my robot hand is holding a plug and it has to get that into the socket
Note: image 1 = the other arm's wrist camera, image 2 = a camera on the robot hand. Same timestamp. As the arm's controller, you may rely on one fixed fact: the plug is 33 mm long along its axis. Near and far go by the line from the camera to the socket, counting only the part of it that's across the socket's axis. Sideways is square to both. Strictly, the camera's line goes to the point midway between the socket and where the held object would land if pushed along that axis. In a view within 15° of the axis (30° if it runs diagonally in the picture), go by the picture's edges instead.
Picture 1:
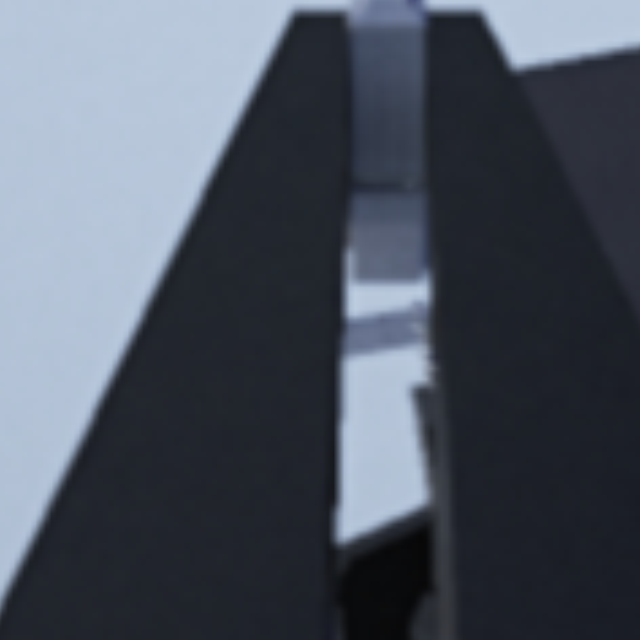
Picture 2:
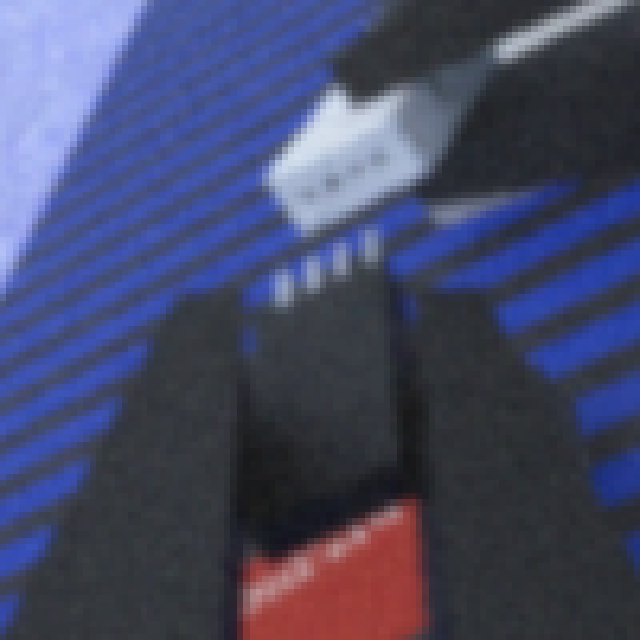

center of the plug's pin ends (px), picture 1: (421, 311)
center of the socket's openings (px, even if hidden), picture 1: (387, 241)
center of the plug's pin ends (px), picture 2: (328, 255)
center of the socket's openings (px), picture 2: (344, 178)
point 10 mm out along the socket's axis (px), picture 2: (302, 240)
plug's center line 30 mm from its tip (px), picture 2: (332, 488)
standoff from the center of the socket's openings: 7.1 mm
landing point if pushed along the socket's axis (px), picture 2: (357, 210)
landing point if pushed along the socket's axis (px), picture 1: (422, 236)

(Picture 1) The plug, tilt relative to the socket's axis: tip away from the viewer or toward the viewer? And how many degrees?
away, 18 degrees

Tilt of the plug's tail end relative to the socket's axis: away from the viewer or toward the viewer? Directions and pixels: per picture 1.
toward

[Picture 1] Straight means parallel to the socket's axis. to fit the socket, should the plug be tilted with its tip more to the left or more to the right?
right

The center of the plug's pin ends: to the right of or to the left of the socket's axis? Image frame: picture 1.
right

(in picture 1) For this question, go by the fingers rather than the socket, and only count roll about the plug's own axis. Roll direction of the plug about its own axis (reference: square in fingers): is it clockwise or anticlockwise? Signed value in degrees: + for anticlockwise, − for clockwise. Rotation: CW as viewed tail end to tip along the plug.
28
